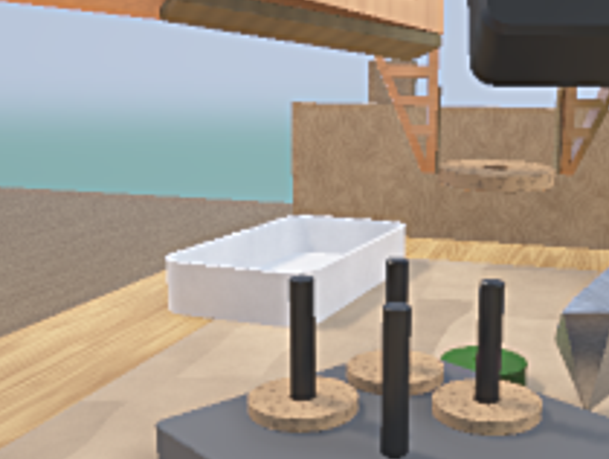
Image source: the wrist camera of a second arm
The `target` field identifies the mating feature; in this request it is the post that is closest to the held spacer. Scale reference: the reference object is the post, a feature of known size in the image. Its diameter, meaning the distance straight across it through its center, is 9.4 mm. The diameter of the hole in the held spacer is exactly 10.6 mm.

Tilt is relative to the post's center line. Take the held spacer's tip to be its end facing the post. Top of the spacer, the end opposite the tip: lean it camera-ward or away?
Away
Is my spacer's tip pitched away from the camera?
Yes.
